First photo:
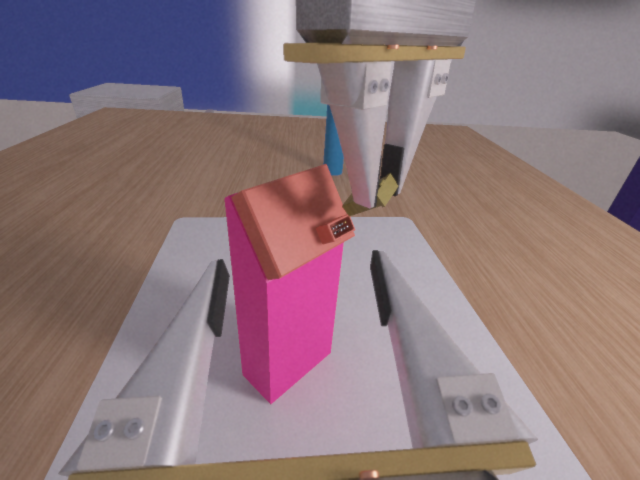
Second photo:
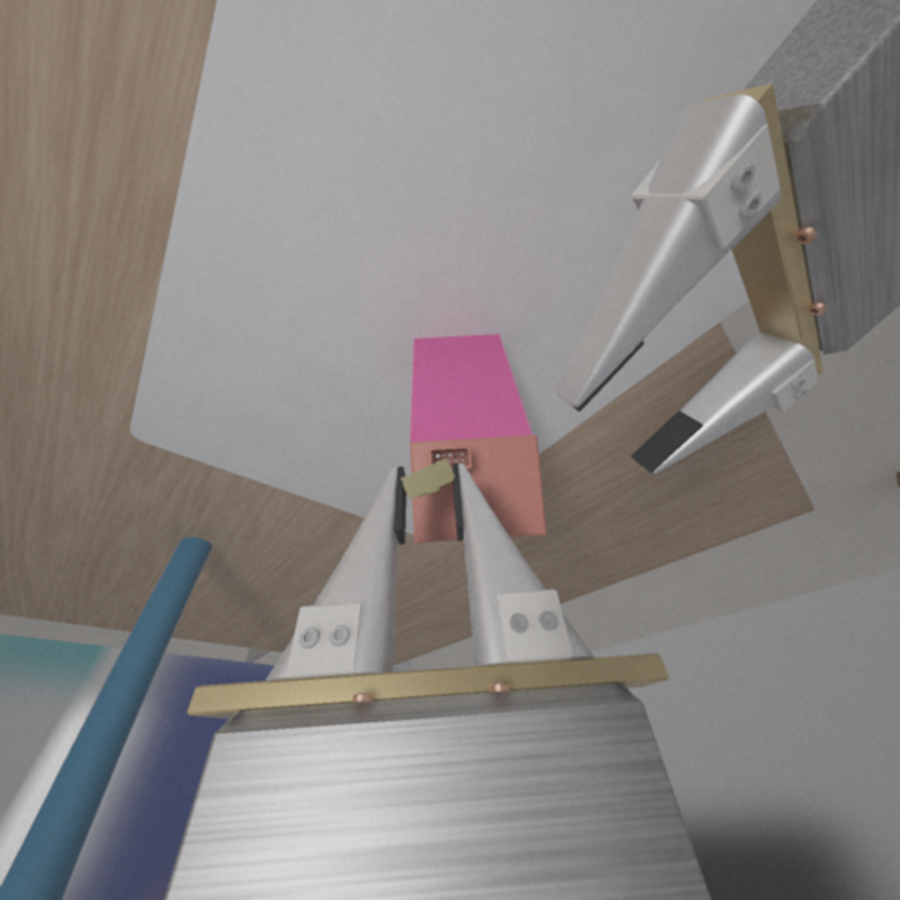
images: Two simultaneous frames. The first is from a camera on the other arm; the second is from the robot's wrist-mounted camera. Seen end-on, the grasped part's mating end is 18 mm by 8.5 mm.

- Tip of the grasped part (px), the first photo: (351, 202)
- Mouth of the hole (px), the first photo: (342, 227)
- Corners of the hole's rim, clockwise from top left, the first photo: (329, 225), (348, 215), (354, 228), (335, 239)
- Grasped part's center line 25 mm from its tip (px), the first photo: (382, 191)
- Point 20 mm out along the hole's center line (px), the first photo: (365, 220)
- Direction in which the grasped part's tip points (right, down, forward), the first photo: [-0.62, 0.17, 0.77]
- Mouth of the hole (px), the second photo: (450, 457)
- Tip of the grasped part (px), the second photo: (431, 481)
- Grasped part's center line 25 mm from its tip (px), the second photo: (428, 479)
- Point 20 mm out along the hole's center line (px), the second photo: (450, 452)
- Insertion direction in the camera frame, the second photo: [-0.01, 0.14, 0.99]
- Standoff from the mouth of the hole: 6.0 mm
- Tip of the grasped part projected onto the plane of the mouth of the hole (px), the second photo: (431, 482)
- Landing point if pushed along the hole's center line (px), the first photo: (345, 205)
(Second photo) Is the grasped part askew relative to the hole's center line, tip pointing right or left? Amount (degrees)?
0°
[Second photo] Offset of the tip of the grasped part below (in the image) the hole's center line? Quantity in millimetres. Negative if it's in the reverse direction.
12.0
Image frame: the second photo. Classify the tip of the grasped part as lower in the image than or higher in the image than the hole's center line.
Lower
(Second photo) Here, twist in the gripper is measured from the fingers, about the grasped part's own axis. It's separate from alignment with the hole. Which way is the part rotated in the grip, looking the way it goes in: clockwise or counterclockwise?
counterclockwise
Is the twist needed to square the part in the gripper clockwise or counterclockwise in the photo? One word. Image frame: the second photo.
clockwise
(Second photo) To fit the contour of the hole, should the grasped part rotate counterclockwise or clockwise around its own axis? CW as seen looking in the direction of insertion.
Clockwise
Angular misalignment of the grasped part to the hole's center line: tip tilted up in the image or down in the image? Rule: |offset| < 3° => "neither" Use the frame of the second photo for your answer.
neither
